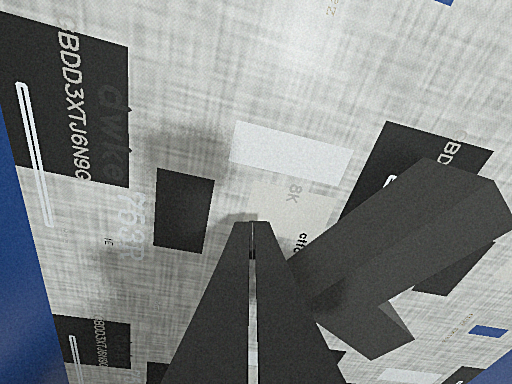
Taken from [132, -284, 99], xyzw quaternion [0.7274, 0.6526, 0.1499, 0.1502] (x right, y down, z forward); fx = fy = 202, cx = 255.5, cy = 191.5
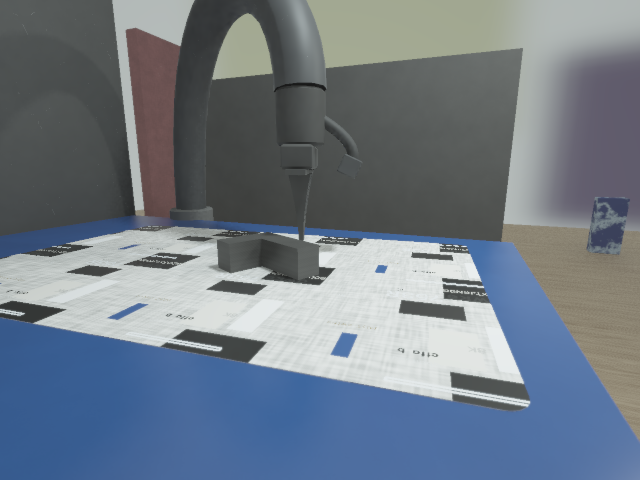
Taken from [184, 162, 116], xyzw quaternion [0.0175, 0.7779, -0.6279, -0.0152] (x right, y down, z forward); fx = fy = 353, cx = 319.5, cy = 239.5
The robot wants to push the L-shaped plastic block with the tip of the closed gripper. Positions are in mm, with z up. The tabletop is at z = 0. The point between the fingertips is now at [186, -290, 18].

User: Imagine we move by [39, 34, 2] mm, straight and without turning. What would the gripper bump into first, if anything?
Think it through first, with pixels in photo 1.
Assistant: Path of the gripper's tip: [252, 225] to [321, 279]
Height above the table: 18 mm to 19 mm
After 34 mm, a finger hits the L-shaped plastic block at [325, 289].
Answer: The L-shaped plastic block

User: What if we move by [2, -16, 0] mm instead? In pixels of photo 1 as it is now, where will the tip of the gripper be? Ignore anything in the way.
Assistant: [220, 232]

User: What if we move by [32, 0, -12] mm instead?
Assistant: [257, 258]

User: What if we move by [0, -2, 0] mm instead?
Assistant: [247, 225]

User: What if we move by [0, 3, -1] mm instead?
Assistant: [259, 222]
